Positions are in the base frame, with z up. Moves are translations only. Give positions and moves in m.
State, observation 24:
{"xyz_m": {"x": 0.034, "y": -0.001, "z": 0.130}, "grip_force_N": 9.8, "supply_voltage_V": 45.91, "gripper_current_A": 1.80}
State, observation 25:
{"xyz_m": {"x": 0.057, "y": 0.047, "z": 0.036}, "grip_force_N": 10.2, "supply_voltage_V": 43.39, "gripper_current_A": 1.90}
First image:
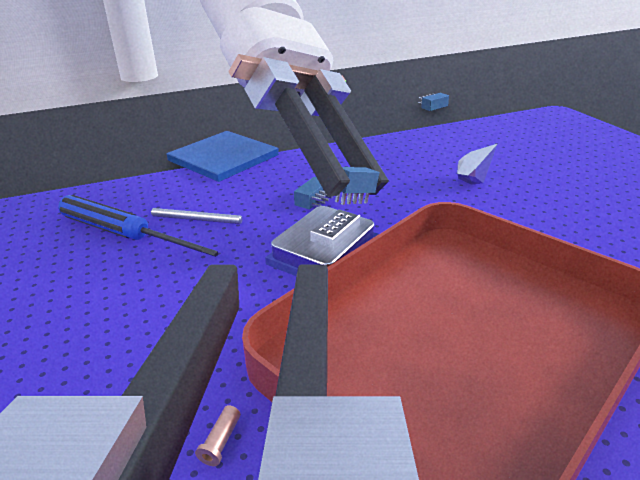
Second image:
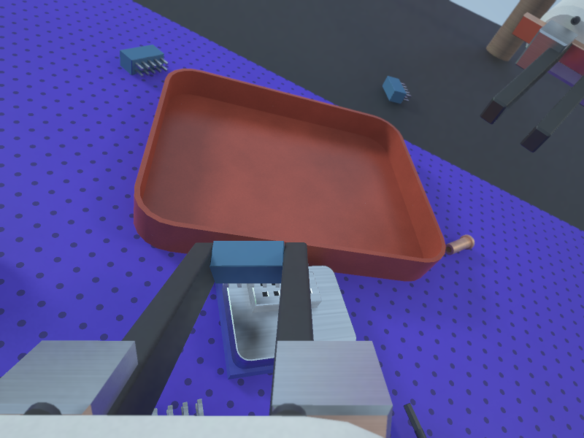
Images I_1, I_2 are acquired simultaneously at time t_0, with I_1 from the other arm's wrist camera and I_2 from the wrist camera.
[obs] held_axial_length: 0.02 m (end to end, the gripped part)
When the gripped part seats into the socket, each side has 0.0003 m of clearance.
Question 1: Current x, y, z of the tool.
{"x": 0.057, "y": 0.047, "z": 0.036}
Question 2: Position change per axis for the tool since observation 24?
{"x": 0.023, "y": 0.048, "z": -0.094}
